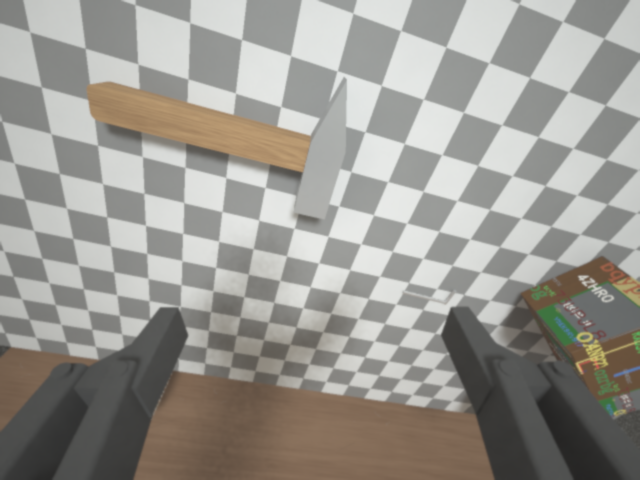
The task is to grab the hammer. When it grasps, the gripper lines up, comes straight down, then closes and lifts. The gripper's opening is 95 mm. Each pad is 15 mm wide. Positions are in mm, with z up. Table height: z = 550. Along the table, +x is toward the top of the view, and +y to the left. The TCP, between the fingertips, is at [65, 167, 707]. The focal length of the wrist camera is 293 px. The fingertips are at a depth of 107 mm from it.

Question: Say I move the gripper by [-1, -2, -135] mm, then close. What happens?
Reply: It's held firmly, and lifts cleanly.

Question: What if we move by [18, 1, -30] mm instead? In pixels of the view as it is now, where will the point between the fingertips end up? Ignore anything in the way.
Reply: [311, 237]

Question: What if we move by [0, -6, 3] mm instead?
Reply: [332, 328]

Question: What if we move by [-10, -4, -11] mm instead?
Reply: [325, 317]

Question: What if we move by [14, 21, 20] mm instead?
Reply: [240, 344]

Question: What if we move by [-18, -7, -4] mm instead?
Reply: [333, 344]

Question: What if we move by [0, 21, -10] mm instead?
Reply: [261, 302]

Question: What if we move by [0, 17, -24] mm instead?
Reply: [275, 278]
